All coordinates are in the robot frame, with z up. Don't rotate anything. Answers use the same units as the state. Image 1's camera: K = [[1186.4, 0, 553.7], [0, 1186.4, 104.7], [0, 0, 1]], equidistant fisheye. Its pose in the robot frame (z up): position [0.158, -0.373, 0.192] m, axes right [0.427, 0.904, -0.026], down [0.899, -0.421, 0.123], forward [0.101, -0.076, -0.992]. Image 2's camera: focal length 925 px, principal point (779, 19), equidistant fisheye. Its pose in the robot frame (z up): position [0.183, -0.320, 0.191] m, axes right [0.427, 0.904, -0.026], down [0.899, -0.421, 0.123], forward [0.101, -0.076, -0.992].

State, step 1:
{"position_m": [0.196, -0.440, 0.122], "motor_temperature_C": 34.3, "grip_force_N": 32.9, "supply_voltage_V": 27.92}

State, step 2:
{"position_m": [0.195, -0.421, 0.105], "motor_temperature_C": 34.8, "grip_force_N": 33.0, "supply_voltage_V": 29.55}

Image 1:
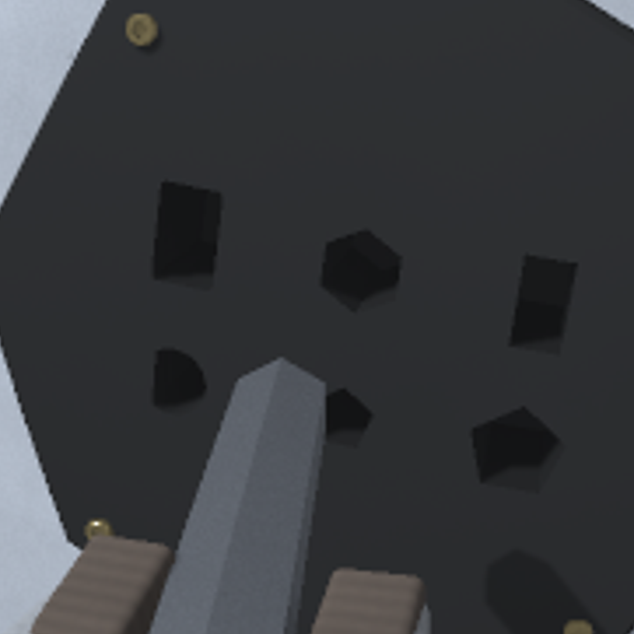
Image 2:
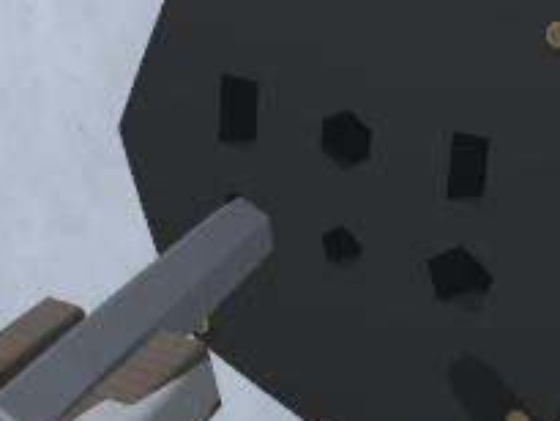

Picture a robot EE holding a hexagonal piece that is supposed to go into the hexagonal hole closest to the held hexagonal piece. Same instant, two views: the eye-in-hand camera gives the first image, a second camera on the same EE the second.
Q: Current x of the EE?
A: 0.195
